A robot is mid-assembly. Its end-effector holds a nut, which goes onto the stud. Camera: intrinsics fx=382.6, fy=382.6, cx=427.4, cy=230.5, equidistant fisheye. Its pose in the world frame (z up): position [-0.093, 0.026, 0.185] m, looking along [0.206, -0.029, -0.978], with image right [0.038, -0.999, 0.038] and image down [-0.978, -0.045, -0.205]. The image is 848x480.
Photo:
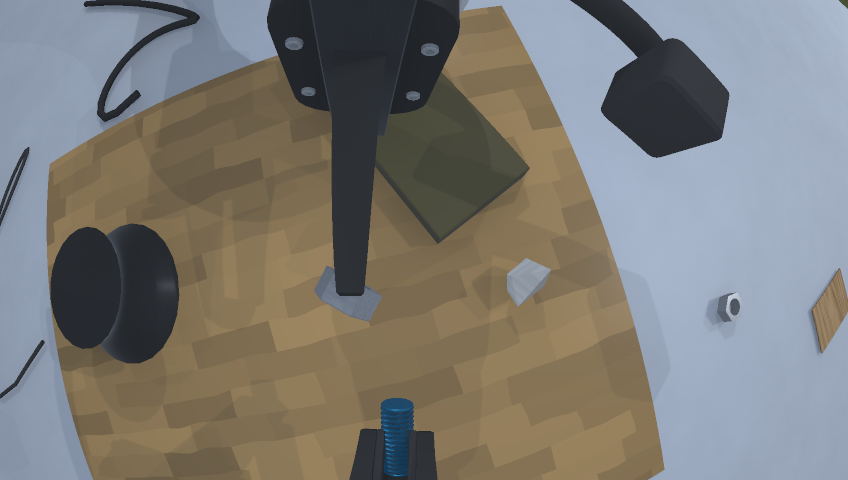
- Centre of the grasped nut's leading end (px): x=340, y=306
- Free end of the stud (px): x=397, y=403
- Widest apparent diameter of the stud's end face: 33 px
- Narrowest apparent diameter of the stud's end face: 12 px
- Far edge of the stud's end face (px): x=395, y=397
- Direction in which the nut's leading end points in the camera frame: [-0.46, 0.88, -0.13]
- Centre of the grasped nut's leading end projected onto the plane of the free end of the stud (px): x=342, y=398
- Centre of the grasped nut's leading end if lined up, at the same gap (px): x=397, y=309
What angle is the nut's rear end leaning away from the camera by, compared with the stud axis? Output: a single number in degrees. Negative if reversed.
1
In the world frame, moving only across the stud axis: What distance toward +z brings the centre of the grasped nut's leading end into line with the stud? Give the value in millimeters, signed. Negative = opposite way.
2
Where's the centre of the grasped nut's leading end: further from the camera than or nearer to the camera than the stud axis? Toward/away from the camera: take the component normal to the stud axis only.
Further
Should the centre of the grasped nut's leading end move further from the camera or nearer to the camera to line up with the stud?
Nearer
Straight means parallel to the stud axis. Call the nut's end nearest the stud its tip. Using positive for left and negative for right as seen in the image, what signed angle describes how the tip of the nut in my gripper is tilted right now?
27°
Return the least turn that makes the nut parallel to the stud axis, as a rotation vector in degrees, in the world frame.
[-4, -4, 27]
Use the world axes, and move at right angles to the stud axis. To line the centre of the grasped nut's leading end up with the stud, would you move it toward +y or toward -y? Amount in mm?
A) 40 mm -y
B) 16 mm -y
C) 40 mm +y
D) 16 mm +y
B
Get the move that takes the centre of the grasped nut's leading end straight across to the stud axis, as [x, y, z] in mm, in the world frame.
[0.2, -16.5, 1.7]
